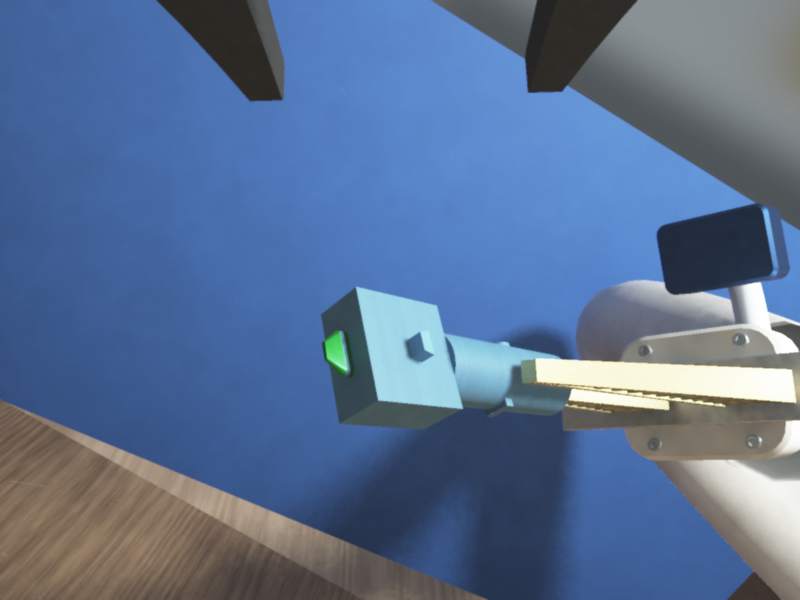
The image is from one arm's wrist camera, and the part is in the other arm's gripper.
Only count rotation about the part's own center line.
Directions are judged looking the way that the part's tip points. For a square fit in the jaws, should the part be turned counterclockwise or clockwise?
counterclockwise
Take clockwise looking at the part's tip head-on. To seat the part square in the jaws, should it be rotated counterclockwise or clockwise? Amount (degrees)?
18° clockwise
